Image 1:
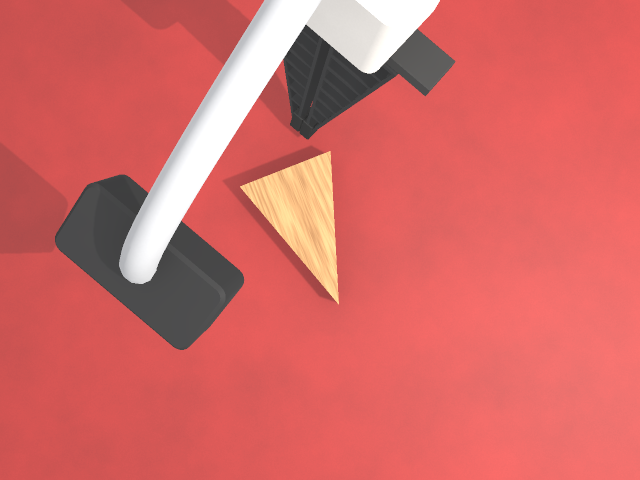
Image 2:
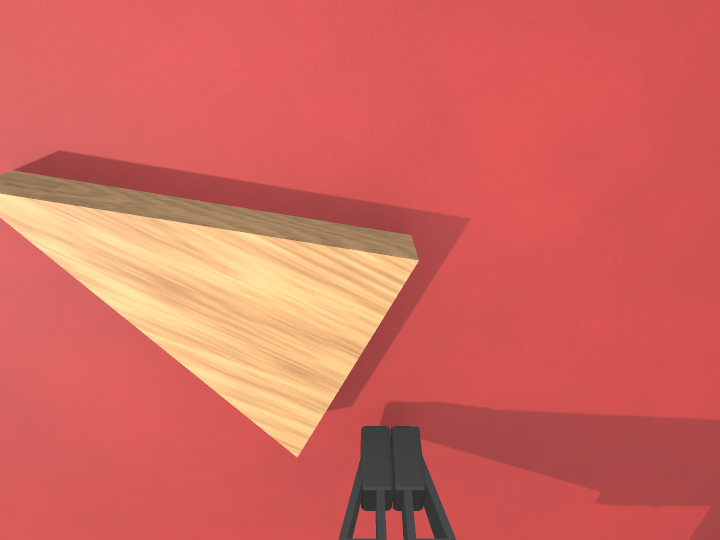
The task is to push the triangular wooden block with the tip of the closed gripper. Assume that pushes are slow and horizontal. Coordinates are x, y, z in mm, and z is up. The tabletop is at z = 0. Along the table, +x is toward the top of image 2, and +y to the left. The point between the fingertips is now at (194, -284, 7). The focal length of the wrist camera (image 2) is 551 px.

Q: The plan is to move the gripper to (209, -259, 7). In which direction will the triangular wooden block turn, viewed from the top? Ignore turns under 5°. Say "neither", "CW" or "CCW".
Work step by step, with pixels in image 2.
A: The push goes from (389, 437) to (290, 387).
In image 2, it goes mostly left.
The center of mass is at (242, 296).
The push's line passes below the center of mass.
Pushing left, below the center of mass, turns it clockwise.
Answer: CW

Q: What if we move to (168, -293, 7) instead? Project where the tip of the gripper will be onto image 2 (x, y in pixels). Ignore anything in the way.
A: (421, 512)
